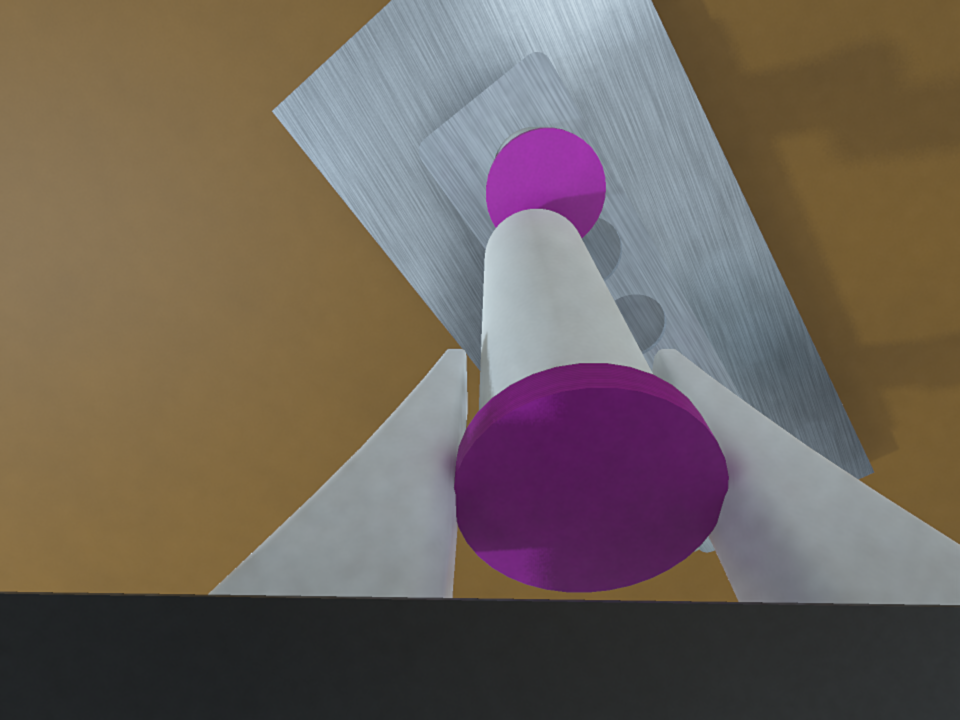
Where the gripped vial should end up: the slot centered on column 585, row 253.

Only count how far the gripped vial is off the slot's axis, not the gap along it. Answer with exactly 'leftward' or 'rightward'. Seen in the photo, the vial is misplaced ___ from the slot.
leftward
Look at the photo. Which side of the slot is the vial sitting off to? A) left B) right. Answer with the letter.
A
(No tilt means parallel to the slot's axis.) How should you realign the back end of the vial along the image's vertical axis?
Tilt it up
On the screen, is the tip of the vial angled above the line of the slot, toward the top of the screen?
Yes
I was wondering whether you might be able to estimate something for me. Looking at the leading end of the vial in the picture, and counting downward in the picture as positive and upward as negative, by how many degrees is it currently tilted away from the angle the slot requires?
-2°
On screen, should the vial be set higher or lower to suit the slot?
lower
